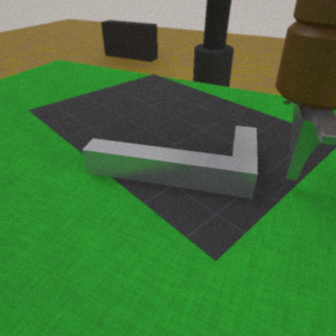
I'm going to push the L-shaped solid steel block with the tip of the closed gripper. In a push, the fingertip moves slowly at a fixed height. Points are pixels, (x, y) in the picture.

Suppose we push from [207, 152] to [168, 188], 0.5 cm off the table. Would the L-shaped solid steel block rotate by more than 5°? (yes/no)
no
